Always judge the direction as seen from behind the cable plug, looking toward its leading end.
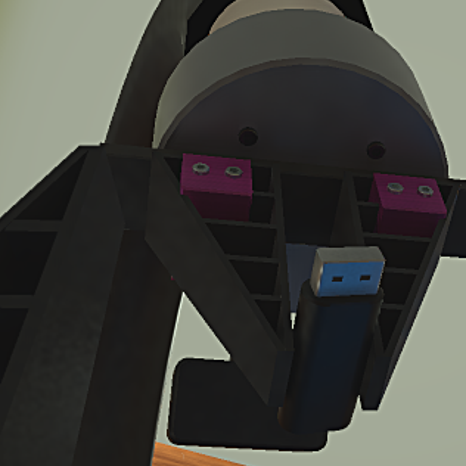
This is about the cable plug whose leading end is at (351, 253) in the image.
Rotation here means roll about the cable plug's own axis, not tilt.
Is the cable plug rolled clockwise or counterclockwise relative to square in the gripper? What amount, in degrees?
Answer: Clockwise, 11°
